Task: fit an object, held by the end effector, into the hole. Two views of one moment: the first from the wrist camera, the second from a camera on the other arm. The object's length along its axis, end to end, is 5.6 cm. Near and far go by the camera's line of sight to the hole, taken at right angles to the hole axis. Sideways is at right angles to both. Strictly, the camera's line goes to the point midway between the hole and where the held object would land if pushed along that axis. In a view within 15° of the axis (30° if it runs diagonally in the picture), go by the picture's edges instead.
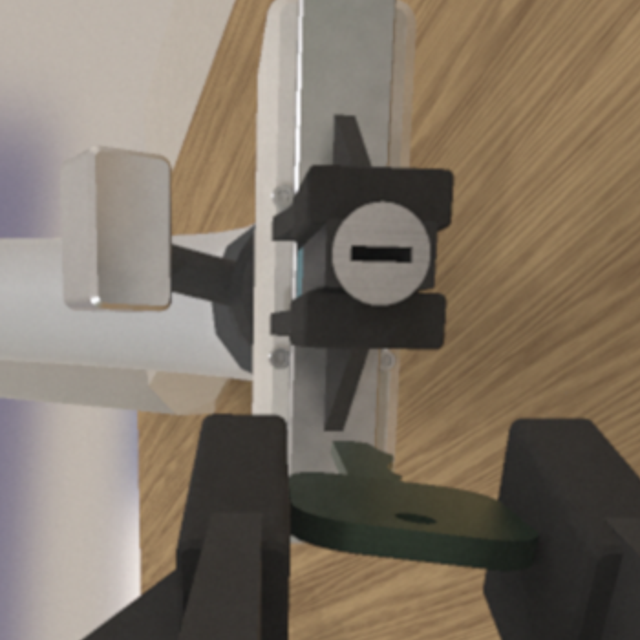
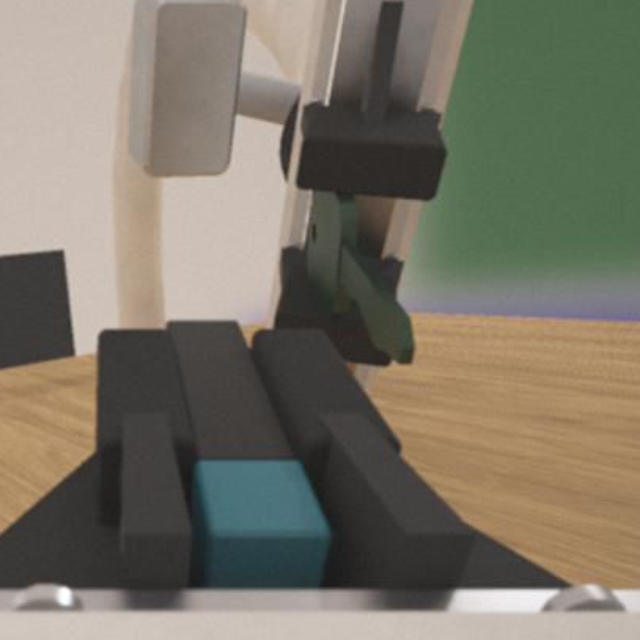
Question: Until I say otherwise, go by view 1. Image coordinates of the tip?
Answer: (358, 447)

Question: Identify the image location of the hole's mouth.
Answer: (381, 254)

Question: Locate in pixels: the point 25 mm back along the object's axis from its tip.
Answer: (377, 478)

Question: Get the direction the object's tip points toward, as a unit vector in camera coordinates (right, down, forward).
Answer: [0.00, -0.22, 0.98]

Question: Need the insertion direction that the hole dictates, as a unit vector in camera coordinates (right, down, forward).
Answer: [-0.06, -0.19, 0.98]

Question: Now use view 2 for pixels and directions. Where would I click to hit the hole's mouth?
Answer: (198, 375)

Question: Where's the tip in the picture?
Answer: (407, 356)

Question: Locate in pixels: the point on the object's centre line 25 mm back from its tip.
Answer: (357, 285)

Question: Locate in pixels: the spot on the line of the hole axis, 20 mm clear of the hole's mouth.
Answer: (184, 321)

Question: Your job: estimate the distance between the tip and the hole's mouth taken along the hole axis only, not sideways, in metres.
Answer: 0.001

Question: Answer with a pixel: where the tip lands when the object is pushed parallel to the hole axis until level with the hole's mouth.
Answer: (409, 359)

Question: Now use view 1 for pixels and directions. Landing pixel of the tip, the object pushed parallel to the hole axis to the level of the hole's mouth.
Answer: (356, 446)

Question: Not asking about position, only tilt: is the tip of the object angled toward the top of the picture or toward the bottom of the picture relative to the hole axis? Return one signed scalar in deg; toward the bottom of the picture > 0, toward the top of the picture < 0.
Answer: -2

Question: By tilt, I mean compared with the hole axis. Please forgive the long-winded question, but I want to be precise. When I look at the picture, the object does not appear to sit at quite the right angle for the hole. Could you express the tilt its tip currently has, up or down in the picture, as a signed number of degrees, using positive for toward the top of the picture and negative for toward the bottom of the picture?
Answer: +2°

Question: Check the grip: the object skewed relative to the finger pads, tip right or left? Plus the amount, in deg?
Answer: 0°

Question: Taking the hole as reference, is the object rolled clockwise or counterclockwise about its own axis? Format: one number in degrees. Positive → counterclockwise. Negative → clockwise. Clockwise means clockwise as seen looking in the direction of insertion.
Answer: -6

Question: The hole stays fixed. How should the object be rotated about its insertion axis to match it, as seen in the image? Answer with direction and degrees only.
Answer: counterclockwise 6 degrees

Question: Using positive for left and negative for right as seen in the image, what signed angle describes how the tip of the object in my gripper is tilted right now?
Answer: -4°

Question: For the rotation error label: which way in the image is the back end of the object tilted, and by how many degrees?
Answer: Left, 4°

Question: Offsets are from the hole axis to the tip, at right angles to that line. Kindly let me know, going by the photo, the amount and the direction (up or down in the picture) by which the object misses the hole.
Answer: Down, 29 mm

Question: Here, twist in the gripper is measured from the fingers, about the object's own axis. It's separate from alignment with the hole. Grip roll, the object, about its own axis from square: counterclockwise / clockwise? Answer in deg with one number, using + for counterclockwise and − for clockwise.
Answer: -6

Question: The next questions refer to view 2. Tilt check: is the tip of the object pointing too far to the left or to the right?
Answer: left

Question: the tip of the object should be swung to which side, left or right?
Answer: right

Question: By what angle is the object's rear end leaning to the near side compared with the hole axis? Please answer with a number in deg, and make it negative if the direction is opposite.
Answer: 2

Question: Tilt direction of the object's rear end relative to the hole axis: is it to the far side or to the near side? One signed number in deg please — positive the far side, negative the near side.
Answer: -2
